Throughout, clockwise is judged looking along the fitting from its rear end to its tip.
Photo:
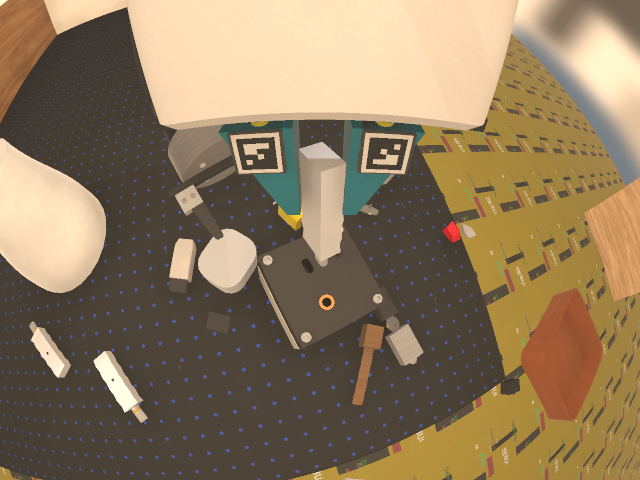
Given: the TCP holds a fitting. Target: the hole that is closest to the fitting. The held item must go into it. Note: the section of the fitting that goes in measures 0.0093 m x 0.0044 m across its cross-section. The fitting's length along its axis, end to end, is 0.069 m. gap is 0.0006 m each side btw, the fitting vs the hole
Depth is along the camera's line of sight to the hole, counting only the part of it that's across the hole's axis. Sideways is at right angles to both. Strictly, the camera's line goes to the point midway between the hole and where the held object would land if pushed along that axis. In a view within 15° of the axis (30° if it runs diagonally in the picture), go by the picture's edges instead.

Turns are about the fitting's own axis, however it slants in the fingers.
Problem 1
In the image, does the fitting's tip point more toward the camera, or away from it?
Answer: Away
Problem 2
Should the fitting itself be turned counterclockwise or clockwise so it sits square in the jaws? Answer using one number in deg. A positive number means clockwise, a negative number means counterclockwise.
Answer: +30.2
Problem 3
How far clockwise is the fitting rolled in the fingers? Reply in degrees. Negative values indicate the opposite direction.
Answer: -30.2
